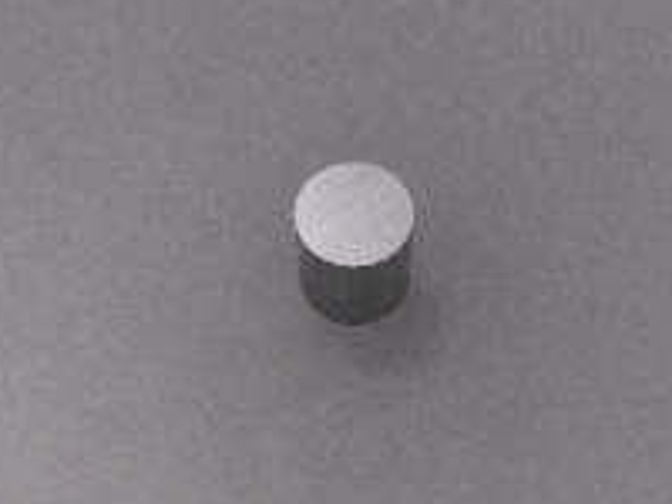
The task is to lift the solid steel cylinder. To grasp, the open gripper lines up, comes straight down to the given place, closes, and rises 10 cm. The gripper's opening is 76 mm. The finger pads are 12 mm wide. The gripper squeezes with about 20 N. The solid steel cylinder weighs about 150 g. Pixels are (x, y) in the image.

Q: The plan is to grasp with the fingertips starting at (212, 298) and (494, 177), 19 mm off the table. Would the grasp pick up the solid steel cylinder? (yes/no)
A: yes
